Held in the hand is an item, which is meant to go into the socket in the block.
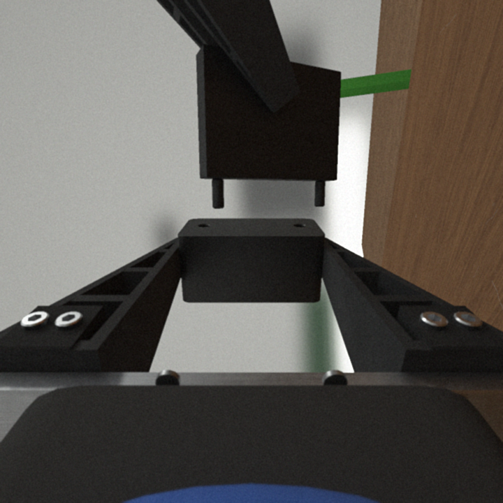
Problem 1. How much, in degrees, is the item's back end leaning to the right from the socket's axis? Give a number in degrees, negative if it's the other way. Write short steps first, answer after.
Leading end at (272, 207)
30 mm back along its center line: (273, 131)
If it were straight, that would be at (274, 129)
The difference has a component of 0.8 px to the left
At about 2.57 px/mm, that's 0.8 / 2.57 = 0.3 mm
Its back end leans asin(0.3 / 30) = 1° that way, so its leading end points to the right
Answer: -1
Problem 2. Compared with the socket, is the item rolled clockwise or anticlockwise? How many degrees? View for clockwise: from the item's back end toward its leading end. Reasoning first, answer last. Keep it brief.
Across its leading end, its midline runs from (212, 208) to (323, 206)
Matched to the socket, that would run from (210, 207) to (335, 207)
So it's rolled about 25° anticlockwise
Answer: Anticlockwise, 25°
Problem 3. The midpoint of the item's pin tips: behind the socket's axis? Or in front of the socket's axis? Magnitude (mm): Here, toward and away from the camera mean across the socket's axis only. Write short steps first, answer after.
Leading end at (272, 207), socket at (252, 225)
Gap along the axis ≈ 13.5 mm
Pushed straight in, it lands at (272, 239)
Its miss has a component of 13.2 px toward the viewer
Scale that way ≈ 0.59 px/mm
Offset = 13.2 / 0.59 = 22.4 mm
Answer: In front, 22.4 mm
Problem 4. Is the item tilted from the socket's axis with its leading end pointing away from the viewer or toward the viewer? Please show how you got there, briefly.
If it were straight, the item would be seen about 79° from end-on
It's seen about 88° from end-on
Its back end leans 88 - 79 = 9° away from the viewer, so its leading end points toward the viewer
Answer: Toward
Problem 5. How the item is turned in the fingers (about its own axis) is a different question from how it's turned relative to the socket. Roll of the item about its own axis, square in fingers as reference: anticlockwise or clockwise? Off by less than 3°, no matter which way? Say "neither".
Anticlockwise
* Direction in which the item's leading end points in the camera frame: [0.01, 0.99, 0.16]
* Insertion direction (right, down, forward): [0.00, 0.94, 0.33]
